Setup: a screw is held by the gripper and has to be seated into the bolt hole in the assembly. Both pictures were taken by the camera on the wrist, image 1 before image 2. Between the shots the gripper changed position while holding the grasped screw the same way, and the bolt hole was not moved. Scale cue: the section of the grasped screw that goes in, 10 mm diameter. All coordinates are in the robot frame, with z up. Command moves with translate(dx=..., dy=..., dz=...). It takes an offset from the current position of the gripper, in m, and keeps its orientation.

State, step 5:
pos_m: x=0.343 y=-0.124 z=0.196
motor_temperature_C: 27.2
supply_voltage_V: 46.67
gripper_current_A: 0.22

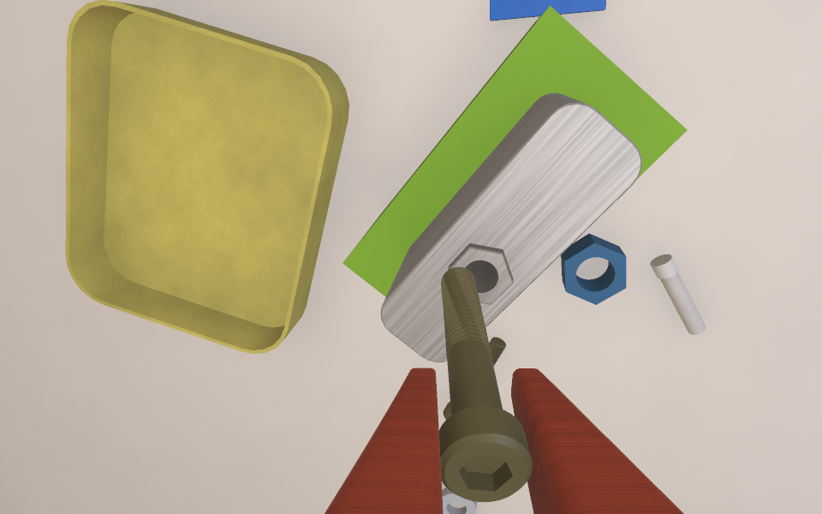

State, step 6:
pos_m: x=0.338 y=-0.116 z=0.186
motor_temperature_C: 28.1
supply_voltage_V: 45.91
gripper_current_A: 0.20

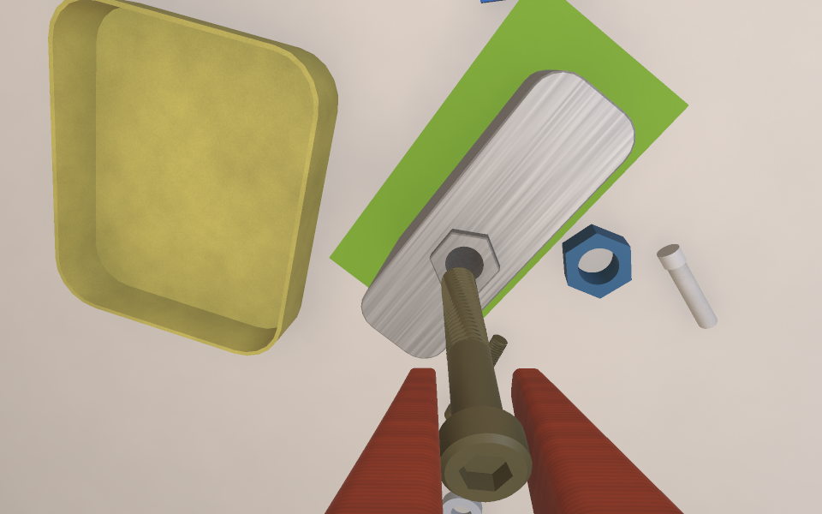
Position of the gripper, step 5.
x=0.343 y=-0.124 z=0.196
